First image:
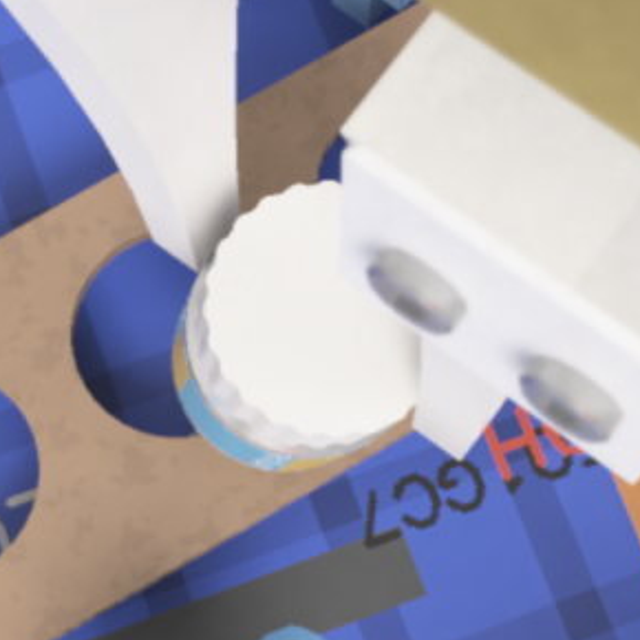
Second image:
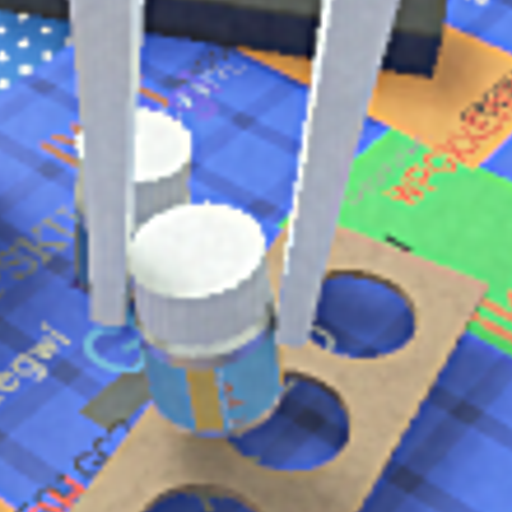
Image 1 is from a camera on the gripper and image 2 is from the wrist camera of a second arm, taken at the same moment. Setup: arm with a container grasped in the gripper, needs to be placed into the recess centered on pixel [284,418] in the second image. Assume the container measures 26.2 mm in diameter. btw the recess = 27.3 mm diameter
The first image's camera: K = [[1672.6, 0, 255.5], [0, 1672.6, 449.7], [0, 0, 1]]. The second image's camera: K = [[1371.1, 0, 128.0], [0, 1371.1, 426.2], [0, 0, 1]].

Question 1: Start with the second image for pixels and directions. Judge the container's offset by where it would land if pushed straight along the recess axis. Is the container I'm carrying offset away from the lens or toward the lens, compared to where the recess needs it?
It's offset toward the lens.
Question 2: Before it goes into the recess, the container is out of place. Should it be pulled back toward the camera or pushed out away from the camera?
Pushed out
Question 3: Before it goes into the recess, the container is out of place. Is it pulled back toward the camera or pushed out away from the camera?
Pulled back
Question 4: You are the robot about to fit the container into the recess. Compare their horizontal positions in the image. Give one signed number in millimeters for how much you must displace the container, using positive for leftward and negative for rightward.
-13.9 mm
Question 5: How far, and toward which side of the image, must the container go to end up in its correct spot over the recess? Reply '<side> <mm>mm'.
right 13.9mm
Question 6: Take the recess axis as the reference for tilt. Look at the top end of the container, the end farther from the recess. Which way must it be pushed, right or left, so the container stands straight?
Right
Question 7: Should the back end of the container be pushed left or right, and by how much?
Right, 11°
